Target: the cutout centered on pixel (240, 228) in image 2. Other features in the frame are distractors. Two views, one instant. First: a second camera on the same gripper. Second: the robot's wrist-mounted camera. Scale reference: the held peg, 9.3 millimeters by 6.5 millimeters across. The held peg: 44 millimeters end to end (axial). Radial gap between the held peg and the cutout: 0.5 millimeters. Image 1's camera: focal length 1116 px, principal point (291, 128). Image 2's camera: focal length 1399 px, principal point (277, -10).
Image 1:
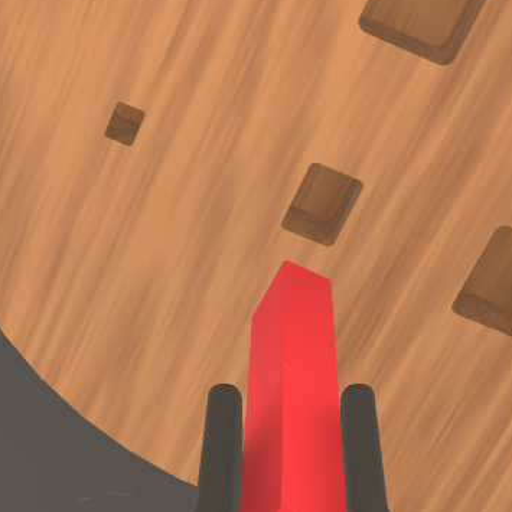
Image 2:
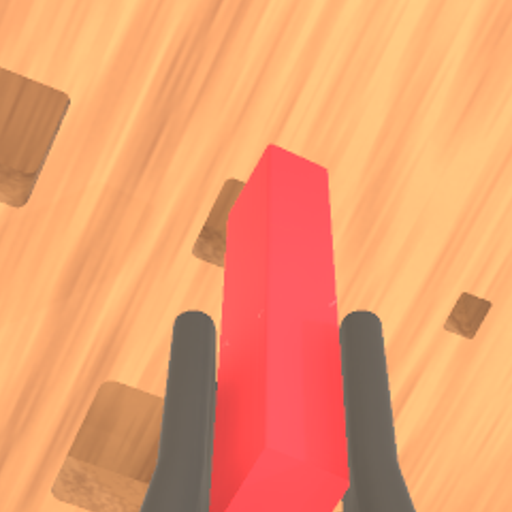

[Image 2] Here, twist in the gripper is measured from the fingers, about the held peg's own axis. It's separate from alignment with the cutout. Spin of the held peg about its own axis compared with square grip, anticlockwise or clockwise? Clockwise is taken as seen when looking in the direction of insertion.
clockwise
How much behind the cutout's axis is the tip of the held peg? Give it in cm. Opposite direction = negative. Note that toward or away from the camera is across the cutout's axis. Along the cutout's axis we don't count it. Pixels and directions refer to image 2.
-0.86
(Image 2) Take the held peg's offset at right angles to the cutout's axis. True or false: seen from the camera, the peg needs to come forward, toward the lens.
False
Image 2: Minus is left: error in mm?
3.7 mm
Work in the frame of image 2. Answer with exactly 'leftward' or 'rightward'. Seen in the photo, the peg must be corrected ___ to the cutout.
leftward
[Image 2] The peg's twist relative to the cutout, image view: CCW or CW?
CW
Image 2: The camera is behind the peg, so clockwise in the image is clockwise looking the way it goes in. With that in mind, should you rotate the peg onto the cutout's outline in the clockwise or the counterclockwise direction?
Rotate it in the counterclockwise direction.
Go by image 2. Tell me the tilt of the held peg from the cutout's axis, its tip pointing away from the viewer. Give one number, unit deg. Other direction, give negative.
-1.2
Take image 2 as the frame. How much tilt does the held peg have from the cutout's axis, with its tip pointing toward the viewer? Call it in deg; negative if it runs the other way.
1.2
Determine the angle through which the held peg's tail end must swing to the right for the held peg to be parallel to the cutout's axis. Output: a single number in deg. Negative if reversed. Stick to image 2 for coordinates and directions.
0.9
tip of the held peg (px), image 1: (291, 300)
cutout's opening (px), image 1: (322, 205)
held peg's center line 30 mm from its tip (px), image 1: (291, 456)
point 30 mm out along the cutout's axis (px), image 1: (325, 336)
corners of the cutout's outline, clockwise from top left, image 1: (312, 160), (366, 182), (331, 248), (278, 227)
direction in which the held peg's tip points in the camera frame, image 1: [0.00, -0.36, 0.93]
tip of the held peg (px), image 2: (277, 194)
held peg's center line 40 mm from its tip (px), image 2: (277, 475)
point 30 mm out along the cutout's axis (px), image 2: (237, 405)
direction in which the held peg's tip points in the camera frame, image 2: [0.00, -0.36, 0.93]
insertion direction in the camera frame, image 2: [-0.02, -0.34, 0.94]
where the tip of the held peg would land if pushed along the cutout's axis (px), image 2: (276, 153)
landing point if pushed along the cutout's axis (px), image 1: (292, 265)
